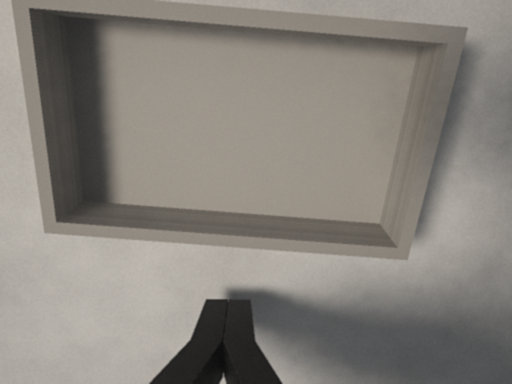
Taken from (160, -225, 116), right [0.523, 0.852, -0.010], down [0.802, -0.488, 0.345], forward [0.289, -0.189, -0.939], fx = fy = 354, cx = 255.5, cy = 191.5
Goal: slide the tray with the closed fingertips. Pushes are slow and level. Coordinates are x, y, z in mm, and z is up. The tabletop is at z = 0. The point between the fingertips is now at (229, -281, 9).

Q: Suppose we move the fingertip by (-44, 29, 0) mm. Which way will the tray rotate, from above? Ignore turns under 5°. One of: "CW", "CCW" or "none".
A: none
